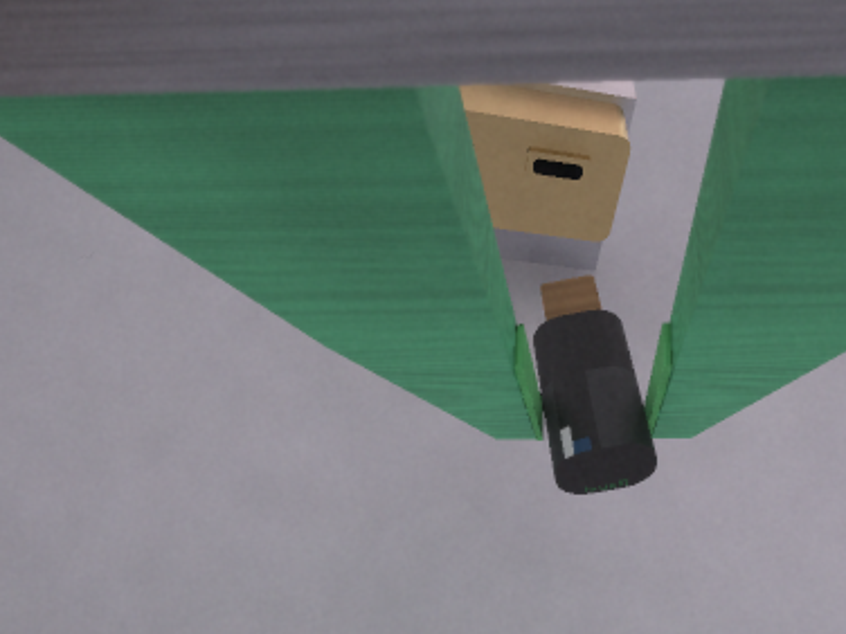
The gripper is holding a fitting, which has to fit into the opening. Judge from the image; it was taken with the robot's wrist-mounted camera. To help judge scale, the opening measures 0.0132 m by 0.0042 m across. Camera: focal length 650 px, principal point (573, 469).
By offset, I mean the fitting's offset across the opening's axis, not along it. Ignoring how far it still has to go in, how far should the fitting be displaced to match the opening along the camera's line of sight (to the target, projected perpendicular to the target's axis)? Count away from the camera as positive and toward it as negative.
+2.9 mm
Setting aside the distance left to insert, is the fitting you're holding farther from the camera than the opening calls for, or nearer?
Nearer
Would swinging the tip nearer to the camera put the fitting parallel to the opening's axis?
No
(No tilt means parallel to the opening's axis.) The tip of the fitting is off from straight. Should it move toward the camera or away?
away
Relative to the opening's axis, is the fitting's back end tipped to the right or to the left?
Right
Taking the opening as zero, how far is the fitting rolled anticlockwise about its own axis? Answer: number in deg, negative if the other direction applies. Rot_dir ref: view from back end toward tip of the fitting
16.9
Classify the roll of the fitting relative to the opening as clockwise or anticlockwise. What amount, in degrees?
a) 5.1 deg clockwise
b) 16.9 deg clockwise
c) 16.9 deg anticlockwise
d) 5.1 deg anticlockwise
c
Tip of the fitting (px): (567, 283)
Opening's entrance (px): (557, 169)
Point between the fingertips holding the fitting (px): (593, 424)
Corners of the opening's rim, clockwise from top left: (534, 157), (584, 165), (581, 180), (531, 173)
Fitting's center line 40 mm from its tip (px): (599, 438)
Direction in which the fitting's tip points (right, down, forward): [-0.15, -0.84, 0.52]
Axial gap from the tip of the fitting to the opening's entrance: 52.5 mm
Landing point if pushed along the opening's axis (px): (560, 158)
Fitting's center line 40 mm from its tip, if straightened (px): (575, 426)
